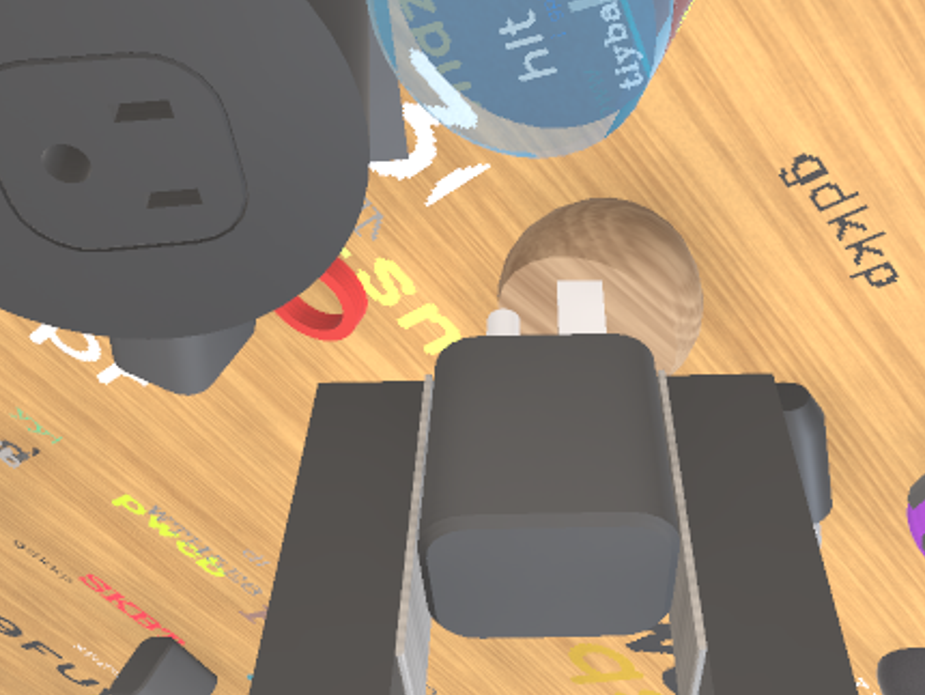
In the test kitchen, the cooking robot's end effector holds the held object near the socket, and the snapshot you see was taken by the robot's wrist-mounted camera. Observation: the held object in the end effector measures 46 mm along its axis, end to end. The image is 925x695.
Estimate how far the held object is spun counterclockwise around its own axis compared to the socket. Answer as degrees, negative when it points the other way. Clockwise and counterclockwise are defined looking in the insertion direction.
0
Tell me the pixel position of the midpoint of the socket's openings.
(115, 160)
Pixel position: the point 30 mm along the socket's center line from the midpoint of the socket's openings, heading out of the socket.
(63, 322)
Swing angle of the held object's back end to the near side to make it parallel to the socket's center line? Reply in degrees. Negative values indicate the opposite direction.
-1
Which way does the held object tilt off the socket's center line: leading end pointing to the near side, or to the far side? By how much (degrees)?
far side, 1 degree
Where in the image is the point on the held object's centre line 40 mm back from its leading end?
(548, 541)
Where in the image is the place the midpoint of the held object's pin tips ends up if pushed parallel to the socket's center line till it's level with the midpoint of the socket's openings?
(539, 293)
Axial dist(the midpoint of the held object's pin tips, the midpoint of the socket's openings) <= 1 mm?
no
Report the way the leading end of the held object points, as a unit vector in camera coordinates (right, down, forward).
[-0.01, -0.70, 0.72]
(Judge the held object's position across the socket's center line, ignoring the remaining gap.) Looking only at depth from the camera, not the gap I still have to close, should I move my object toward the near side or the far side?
Toward the near side.
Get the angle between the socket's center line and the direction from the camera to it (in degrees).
36 degrees
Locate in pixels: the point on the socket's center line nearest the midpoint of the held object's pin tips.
(107, 185)
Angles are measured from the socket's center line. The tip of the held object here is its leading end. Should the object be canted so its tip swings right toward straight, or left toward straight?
Left
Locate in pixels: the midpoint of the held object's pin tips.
(543, 318)
